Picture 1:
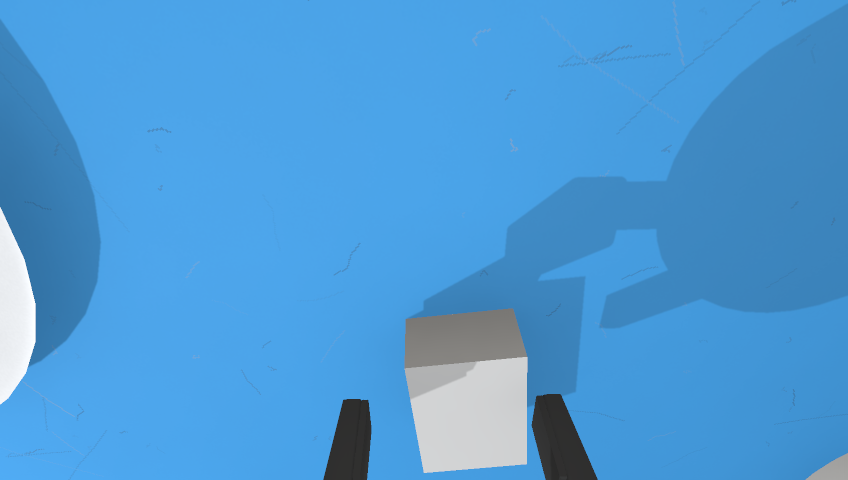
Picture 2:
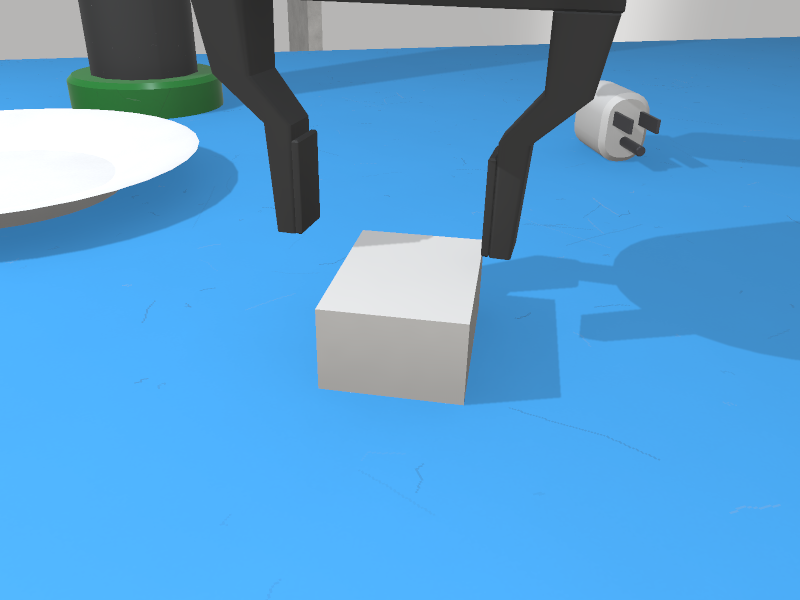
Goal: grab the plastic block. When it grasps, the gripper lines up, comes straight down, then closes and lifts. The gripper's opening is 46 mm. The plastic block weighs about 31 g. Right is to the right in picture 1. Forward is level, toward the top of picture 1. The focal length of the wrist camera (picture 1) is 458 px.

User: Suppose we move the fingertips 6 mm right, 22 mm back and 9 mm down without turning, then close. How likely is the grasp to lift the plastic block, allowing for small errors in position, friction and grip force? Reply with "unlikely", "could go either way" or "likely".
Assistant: likely

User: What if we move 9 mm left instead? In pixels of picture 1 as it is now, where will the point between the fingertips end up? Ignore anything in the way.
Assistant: (419, 412)
